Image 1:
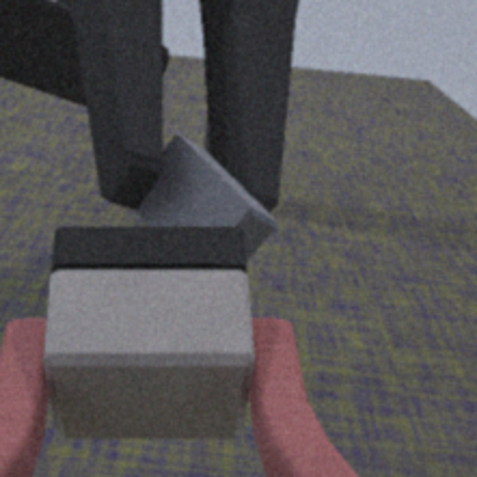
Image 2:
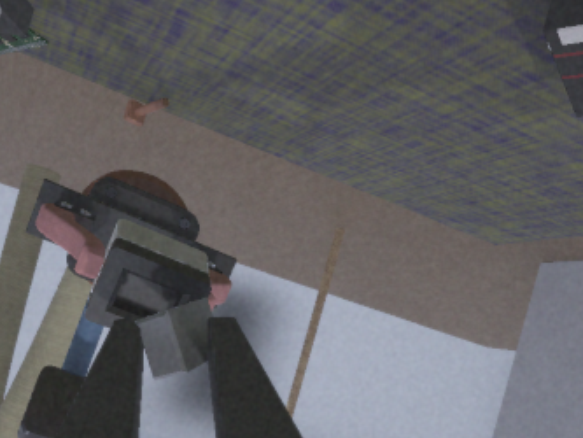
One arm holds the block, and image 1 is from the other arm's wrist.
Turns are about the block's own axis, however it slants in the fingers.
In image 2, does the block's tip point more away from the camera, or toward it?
away

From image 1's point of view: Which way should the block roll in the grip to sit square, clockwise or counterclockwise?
counterclockwise

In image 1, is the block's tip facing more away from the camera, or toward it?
toward

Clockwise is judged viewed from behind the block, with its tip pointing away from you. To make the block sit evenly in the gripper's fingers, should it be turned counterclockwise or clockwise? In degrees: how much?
clockwise, 18 deg
